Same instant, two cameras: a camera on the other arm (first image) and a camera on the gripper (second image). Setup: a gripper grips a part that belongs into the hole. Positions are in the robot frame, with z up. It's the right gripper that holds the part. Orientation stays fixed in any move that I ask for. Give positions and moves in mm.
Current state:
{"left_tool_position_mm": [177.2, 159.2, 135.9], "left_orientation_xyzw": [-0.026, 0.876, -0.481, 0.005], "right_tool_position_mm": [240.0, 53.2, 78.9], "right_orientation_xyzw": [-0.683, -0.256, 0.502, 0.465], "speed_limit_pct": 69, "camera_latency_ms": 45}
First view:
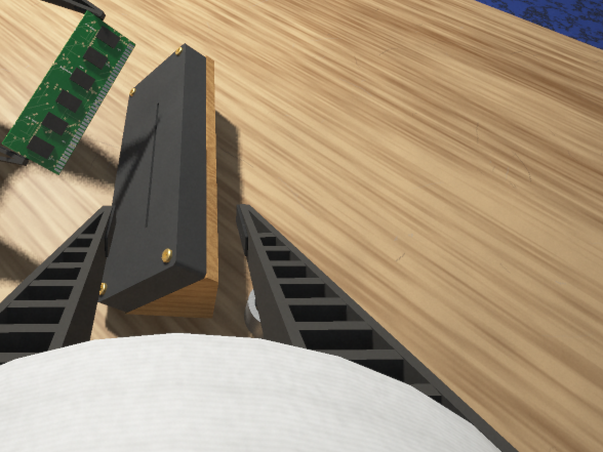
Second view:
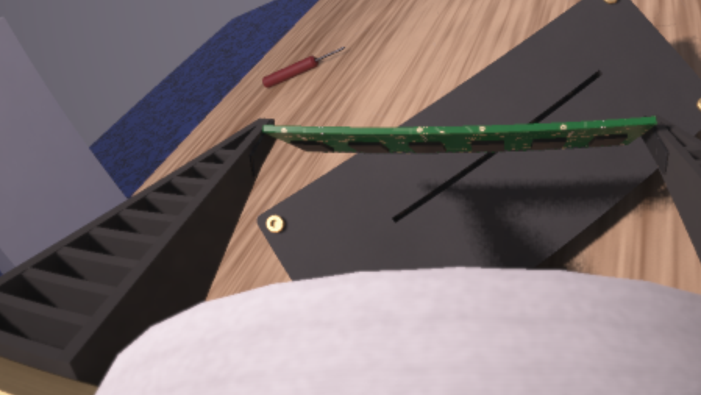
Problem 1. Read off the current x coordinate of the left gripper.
177.2
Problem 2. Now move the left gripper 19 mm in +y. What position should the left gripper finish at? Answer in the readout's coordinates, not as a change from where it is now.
[177.2, 178.2, 135.9]
